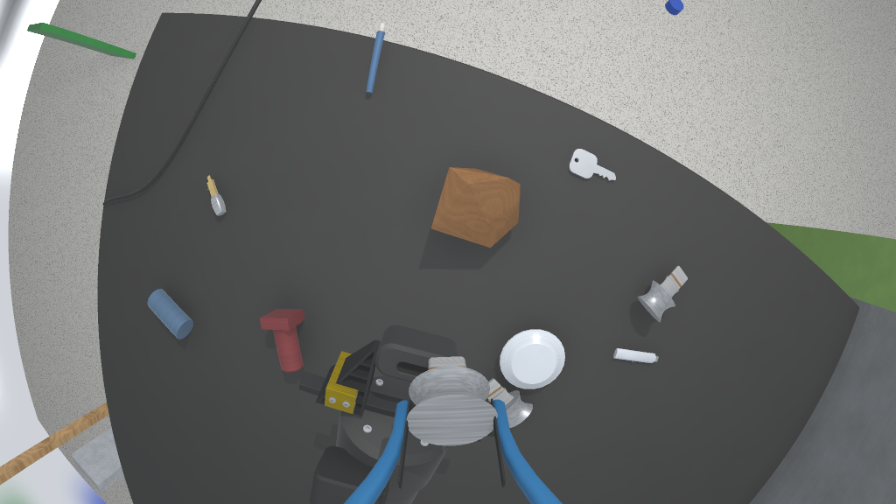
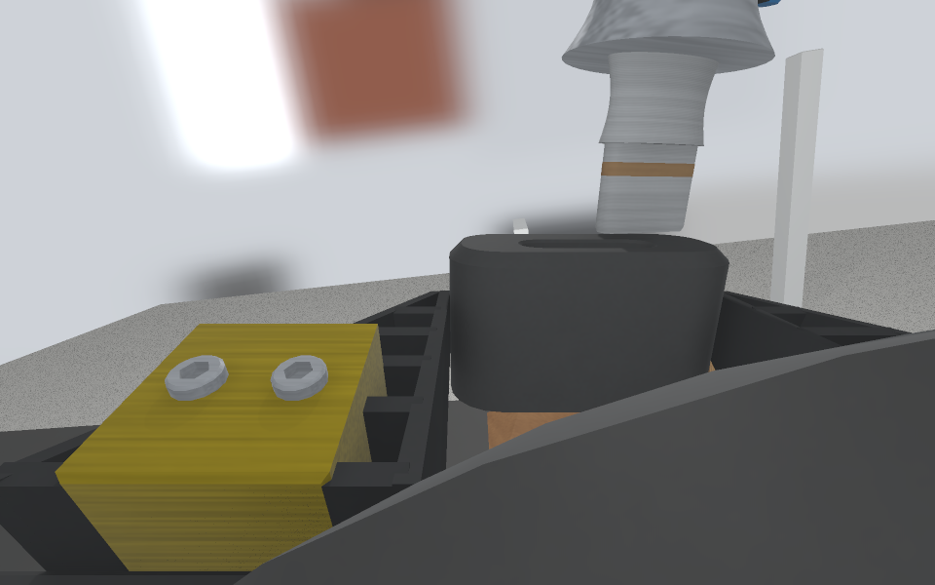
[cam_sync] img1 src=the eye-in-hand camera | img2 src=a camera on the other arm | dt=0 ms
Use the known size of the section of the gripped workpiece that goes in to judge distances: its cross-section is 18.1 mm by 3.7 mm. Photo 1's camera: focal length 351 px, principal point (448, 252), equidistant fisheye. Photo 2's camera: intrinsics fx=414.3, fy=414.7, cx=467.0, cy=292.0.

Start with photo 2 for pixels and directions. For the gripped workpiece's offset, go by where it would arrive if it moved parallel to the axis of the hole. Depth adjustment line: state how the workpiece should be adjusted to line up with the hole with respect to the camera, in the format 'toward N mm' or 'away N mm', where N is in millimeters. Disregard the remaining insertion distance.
toward 14.2 mm
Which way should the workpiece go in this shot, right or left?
It should go left.
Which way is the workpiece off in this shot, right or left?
It's off to the right.
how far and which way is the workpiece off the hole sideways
8.2 mm right
